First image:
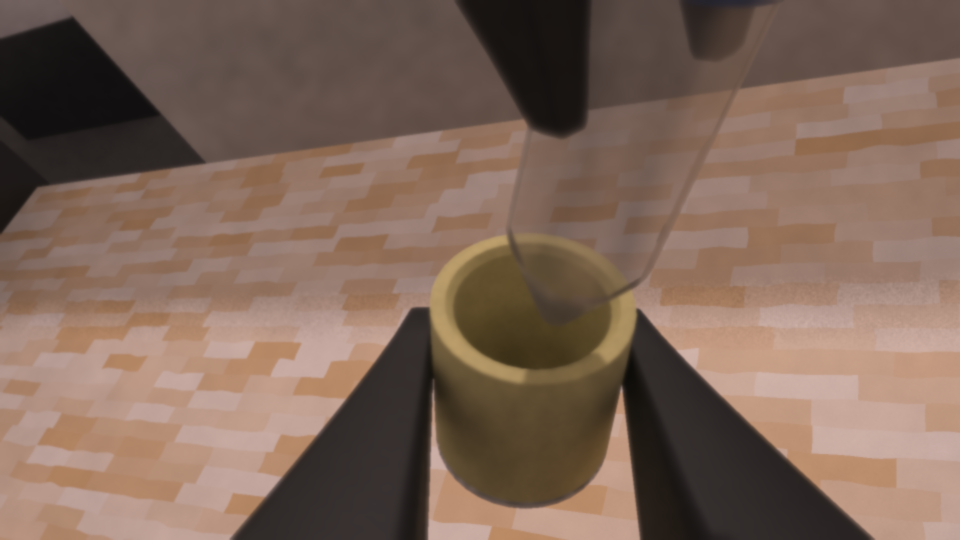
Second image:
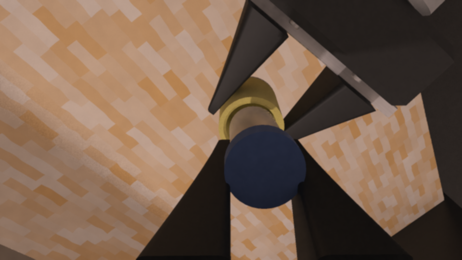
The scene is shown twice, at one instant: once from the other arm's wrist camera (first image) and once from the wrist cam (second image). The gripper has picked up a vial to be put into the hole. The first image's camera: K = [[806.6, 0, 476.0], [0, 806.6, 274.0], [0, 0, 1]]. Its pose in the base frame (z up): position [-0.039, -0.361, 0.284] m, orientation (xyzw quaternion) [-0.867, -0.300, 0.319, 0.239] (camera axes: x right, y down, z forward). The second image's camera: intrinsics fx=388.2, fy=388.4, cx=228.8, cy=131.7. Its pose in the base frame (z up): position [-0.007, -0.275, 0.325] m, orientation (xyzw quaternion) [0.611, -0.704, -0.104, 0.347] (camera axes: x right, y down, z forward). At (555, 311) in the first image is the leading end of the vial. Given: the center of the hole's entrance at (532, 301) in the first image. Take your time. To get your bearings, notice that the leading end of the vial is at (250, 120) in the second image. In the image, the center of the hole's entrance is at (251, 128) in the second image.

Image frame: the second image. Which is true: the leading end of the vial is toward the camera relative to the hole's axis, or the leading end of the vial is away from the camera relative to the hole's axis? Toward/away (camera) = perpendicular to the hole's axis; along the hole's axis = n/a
toward
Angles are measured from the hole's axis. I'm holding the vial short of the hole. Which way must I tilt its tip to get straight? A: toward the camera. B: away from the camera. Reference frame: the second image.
A
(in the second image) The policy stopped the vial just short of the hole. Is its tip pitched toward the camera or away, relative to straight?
Its tip is pitched away from the camera.
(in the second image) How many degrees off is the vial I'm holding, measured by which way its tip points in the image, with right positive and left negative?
-2°
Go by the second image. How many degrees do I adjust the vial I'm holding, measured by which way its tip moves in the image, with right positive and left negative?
2°
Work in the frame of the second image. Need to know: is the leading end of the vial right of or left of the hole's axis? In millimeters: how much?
0 mm
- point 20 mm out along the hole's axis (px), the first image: (541, 192)
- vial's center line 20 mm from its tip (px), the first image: (587, 219)
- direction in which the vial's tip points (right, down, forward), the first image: [-0.11, 0.59, 0.80]
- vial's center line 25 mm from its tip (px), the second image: (254, 134)
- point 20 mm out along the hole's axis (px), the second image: (253, 148)
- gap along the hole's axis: 1 mm
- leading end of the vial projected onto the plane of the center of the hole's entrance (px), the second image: (250, 119)
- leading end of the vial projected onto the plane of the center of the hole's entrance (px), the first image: (555, 316)
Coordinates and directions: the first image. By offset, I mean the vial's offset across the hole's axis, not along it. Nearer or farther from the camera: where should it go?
farther
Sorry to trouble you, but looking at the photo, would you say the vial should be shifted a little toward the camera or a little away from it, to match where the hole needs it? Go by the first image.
away
